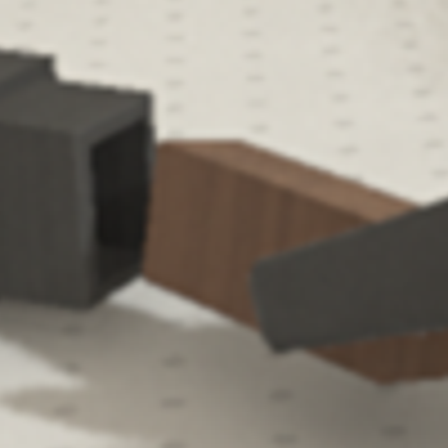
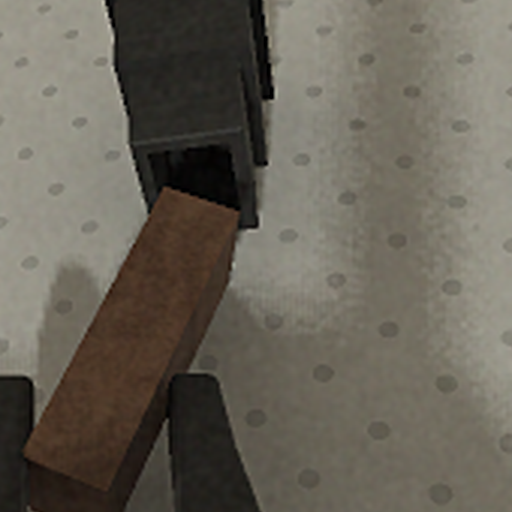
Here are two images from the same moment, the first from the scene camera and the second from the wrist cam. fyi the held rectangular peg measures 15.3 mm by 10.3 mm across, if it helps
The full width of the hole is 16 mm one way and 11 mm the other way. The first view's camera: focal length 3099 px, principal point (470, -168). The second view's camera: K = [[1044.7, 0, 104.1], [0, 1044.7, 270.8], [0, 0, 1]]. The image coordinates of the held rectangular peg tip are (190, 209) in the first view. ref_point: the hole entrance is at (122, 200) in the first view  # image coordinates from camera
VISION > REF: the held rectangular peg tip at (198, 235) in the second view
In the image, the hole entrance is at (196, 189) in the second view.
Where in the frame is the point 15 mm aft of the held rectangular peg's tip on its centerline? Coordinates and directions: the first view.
(272, 242)
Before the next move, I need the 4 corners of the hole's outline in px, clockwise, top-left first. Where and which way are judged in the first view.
(88, 145), (146, 115), (154, 253), (98, 287)
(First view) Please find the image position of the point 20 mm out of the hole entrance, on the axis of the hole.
(281, 224)
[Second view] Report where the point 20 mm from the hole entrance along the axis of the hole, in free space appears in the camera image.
(200, 304)
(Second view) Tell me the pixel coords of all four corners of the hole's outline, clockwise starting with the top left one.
(146, 153), (229, 142), (243, 222), (167, 231)
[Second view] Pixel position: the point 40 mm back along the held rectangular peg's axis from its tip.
(69, 495)
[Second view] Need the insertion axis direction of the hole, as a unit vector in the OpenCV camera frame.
[0.03, -0.78, 0.63]
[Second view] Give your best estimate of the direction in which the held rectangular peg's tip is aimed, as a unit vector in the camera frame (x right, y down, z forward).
[0.41, -0.75, 0.52]
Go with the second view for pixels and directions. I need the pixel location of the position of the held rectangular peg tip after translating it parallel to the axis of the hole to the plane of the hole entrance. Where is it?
(196, 188)
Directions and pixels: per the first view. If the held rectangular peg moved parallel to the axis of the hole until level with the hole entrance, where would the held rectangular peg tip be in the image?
(122, 198)
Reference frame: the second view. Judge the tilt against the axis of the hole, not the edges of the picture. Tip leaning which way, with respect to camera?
Toward the camera.
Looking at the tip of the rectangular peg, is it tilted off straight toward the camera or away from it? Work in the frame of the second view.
Toward
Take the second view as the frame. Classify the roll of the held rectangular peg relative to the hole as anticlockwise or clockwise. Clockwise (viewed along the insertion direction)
clockwise
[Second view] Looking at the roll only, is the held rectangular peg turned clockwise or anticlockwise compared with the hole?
clockwise
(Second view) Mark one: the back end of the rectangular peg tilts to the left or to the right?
left
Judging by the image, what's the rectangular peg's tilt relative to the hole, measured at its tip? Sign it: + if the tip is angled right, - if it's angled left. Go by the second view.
23°
